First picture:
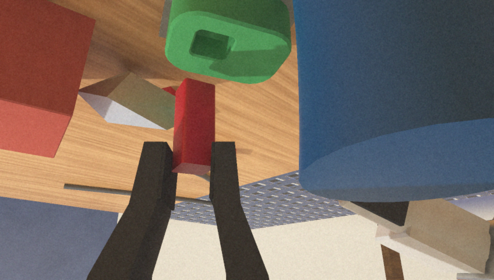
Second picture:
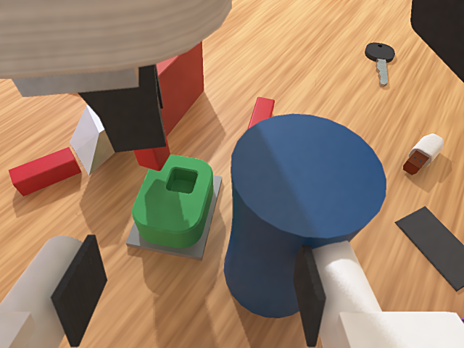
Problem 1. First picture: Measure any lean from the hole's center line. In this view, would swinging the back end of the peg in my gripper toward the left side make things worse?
No
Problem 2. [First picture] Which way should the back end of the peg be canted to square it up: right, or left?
It should be canted left.
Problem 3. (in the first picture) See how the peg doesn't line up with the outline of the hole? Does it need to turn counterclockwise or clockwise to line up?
counterclockwise
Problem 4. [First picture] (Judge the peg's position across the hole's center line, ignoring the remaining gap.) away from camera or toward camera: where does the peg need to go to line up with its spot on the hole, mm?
toward camera, 12.2 mm
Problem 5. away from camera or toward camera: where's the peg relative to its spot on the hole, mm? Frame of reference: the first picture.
away from camera, 12.2 mm
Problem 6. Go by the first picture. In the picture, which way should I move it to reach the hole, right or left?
right
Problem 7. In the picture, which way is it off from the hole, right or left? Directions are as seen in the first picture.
left
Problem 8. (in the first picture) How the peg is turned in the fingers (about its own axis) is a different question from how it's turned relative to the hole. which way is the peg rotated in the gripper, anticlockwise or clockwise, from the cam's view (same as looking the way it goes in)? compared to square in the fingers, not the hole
clockwise
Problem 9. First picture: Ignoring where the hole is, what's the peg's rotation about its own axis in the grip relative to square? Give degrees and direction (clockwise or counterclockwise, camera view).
30° clockwise
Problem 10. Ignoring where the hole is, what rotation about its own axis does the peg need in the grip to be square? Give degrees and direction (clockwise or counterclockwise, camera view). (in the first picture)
30° counterclockwise
